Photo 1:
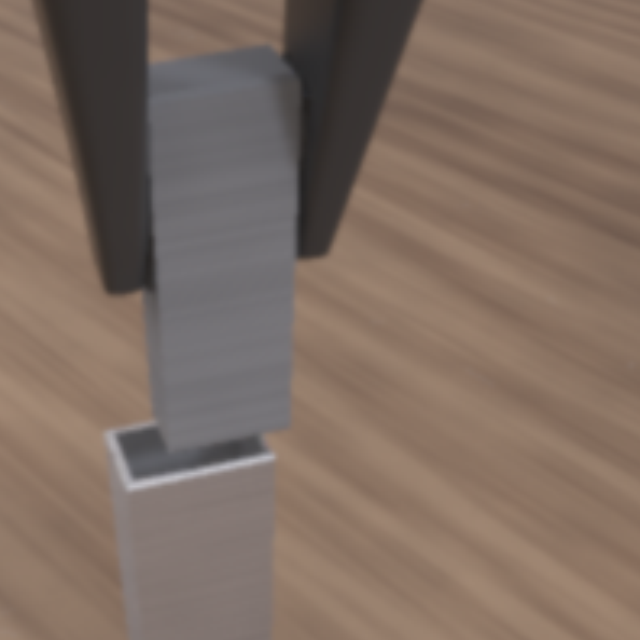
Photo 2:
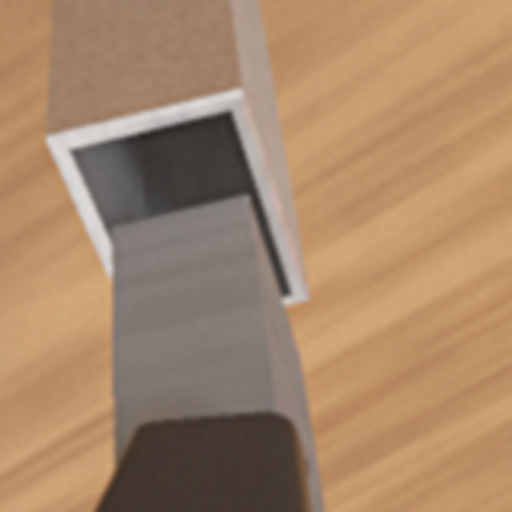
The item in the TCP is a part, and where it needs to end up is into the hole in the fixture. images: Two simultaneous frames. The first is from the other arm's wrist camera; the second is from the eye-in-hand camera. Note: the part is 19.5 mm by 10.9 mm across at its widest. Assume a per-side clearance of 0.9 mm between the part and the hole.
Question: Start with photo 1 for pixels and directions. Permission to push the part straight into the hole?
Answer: Not yet. Shift the part 0.52 cm to the left and 0.17 cm toward the viewer. Then slide it straight in.
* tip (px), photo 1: (220, 424)
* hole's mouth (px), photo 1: (188, 442)
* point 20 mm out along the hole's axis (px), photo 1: (182, 330)
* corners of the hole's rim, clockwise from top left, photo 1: (113, 433), (240, 406), (265, 452), (132, 481)
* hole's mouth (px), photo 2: (188, 227)
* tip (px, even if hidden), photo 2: (210, 289)
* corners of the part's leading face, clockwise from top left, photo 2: (122, 226), (240, 197), (289, 345), (184, 371)
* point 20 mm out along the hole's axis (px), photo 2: (203, 416)
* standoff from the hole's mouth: 0.21 cm
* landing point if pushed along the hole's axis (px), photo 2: (209, 271)
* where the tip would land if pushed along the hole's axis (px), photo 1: (220, 434)
